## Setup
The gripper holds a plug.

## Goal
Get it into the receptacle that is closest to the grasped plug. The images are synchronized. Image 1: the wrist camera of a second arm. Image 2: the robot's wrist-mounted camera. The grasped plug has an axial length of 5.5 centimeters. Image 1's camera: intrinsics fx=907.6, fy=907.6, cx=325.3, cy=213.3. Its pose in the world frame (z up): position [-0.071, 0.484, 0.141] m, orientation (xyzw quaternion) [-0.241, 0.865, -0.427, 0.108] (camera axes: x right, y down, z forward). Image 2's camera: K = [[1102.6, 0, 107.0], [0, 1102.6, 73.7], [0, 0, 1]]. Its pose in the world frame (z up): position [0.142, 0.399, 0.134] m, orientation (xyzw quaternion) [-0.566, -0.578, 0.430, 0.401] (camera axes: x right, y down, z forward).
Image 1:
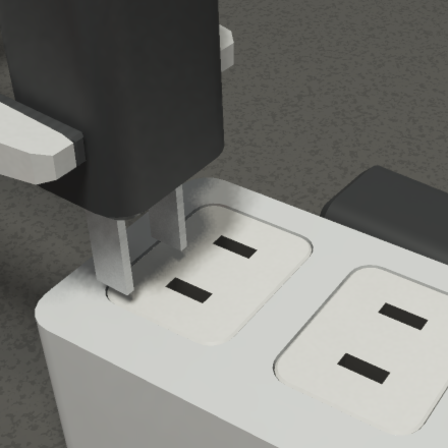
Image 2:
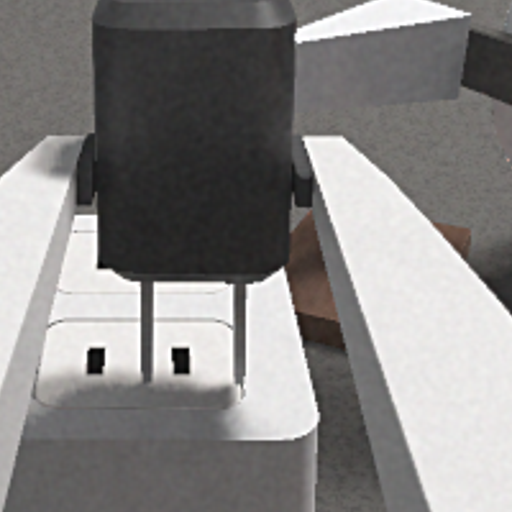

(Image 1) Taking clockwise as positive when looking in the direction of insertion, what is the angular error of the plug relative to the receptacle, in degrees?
2°
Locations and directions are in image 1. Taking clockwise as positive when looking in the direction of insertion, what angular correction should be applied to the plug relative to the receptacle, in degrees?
-2°
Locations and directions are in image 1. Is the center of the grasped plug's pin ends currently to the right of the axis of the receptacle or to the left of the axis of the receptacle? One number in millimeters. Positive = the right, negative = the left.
-10.9
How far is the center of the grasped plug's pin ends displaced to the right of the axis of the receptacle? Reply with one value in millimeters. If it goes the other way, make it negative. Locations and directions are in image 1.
-10.9
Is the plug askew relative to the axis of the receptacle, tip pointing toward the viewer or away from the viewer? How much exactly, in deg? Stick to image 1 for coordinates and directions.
Away, 1 degree
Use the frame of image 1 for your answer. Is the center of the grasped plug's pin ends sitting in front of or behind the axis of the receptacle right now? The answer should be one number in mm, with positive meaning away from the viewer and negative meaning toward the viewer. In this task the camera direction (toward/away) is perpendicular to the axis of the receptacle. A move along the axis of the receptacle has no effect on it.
-0.7
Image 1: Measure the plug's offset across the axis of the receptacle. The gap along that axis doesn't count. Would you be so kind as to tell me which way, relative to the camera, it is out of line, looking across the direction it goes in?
Toward the camera
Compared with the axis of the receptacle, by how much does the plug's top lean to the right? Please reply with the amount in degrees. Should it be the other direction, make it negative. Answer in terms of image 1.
1
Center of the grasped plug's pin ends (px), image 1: [143, 264]
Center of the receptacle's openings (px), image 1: [212, 267]
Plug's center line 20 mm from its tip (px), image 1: [130, 161]
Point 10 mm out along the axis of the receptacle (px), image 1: [208, 219]
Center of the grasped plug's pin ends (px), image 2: [193, 372]
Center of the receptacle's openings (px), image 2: [138, 360]
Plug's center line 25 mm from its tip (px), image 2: [193, 209]
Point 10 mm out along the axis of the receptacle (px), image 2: [137, 301]
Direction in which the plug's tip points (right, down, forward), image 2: [0.02, 0.96, 0.29]
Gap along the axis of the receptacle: 3.0 mm
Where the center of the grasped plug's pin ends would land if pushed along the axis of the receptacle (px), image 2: [193, 391]
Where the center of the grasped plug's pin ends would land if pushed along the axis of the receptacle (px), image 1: [145, 278]
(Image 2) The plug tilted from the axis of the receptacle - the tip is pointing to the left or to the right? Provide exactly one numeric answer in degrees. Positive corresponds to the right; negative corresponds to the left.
0
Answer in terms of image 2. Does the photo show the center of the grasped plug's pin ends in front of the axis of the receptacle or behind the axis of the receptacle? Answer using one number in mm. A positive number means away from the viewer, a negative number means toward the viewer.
-7.6
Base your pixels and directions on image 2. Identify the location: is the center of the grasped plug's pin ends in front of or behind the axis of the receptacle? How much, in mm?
In front, 7.6 mm
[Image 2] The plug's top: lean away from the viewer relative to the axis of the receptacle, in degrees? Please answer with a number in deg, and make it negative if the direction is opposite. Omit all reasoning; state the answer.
1
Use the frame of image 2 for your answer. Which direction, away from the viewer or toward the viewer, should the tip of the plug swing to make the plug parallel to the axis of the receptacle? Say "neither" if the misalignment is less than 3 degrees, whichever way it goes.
neither
